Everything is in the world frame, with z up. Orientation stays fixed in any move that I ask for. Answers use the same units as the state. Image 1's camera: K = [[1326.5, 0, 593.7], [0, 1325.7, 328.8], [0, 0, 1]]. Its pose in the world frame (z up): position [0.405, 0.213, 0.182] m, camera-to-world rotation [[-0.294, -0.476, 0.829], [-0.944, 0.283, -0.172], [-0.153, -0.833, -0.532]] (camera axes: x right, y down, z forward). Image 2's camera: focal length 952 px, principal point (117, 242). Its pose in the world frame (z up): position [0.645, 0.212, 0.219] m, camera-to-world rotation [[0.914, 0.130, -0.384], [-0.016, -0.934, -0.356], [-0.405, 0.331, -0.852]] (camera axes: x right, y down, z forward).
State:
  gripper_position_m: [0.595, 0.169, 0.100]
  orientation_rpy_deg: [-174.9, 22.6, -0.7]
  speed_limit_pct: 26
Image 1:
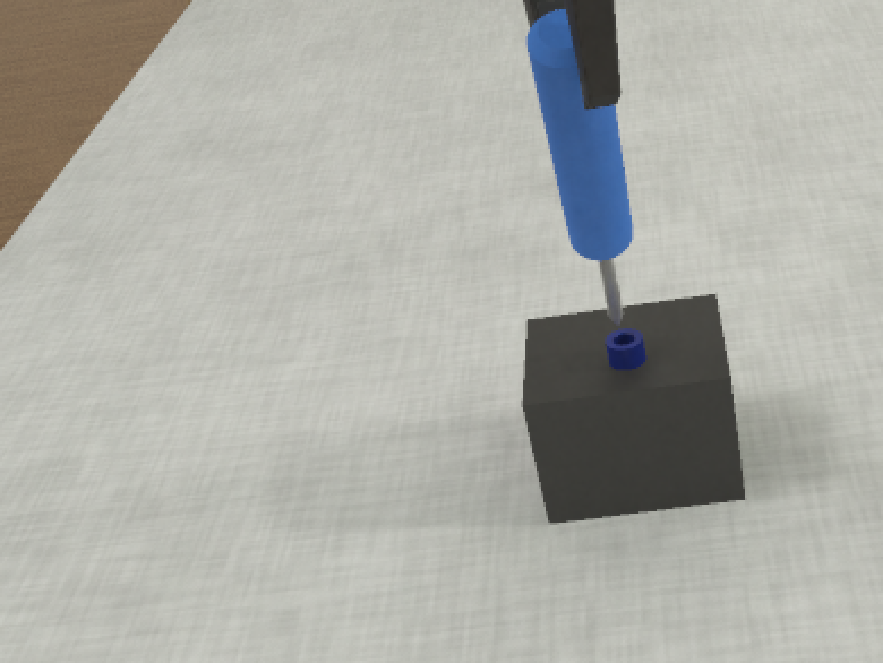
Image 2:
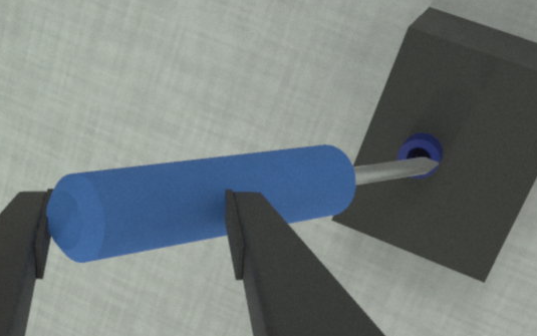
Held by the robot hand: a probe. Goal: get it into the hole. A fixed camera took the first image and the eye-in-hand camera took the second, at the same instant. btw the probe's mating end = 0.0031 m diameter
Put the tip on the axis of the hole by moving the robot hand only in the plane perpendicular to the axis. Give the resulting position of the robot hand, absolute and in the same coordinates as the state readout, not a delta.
[0.591, 0.169, 0.100]
